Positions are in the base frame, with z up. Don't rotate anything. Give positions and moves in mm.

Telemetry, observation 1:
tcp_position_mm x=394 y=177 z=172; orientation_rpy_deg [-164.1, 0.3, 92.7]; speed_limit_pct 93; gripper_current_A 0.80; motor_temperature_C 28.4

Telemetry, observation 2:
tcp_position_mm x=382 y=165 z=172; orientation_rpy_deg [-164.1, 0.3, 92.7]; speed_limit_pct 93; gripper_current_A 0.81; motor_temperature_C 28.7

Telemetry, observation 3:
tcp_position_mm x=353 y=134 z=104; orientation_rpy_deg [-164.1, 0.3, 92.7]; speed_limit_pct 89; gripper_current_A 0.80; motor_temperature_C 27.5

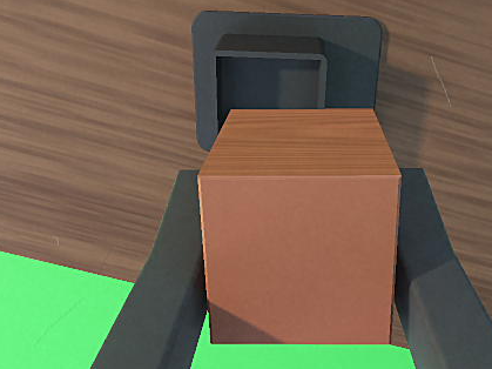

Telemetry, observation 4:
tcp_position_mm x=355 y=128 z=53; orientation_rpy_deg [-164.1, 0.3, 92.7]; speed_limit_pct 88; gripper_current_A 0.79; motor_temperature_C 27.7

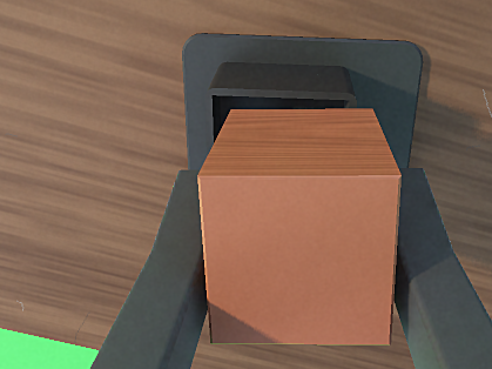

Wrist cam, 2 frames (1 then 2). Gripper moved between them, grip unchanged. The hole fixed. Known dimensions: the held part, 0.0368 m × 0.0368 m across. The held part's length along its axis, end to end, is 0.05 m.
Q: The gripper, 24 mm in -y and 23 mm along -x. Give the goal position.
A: x=332 y=104 z=53
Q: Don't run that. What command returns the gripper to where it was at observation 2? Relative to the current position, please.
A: x=27 y=37 z=119
